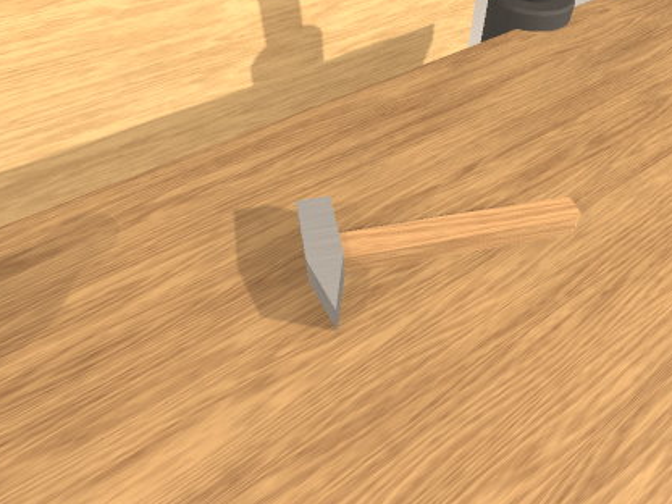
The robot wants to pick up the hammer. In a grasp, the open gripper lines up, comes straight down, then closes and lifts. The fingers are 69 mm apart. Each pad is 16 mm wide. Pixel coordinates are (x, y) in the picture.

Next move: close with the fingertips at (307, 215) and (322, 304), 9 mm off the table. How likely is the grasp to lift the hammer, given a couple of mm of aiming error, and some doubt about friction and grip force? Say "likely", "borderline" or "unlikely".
unlikely
